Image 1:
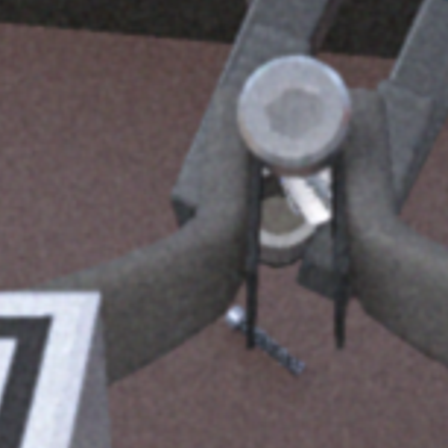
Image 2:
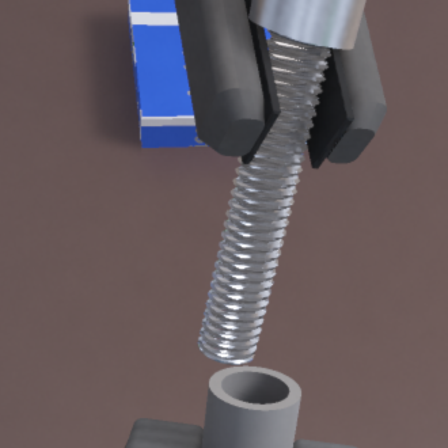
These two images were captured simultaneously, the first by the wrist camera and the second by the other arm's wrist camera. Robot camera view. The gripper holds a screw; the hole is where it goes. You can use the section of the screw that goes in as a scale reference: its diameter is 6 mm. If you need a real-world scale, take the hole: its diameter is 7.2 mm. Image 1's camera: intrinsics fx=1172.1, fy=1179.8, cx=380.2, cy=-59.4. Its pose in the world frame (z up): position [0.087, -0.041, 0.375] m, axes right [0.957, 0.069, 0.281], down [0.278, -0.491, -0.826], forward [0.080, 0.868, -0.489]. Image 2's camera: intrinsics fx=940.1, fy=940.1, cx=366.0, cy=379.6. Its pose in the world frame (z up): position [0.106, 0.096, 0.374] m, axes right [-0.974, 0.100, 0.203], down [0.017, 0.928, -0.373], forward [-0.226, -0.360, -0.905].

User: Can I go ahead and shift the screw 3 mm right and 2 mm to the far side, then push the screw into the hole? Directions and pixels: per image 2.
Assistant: Not yet. Swing the screw's rear end 5.9° left, pivoting on its tip. Then make that move, and push it straight in.
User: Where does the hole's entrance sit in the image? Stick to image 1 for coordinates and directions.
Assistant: (280, 202)
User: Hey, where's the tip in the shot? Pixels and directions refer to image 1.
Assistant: (315, 195)
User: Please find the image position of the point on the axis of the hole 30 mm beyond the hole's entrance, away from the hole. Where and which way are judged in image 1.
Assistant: (283, 159)
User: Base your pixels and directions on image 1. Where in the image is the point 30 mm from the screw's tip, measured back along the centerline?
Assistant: (298, 129)
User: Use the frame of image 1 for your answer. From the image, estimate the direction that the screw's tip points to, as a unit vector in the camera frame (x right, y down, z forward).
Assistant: [0.00, 0.39, 0.92]
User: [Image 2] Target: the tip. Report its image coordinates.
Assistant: (225, 351)
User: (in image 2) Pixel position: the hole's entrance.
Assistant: (255, 387)
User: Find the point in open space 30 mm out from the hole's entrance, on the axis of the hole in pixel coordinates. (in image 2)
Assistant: (295, 98)
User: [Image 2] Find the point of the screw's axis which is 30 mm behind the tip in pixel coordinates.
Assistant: (296, 52)
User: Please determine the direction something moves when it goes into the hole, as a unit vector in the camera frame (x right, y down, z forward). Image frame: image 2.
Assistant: [-0.17, 0.88, 0.44]
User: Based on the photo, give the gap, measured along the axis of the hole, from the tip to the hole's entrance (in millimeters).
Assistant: 5 mm
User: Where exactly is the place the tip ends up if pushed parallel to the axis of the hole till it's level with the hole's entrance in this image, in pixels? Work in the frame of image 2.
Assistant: (221, 390)
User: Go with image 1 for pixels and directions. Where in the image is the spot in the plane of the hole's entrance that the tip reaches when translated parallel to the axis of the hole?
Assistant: (313, 201)
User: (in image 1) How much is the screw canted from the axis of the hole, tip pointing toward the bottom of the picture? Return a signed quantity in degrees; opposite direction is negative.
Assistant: 3.3
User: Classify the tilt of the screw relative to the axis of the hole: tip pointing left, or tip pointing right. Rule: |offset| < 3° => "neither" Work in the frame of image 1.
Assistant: Right
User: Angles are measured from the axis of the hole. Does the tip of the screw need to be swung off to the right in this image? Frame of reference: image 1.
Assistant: No.
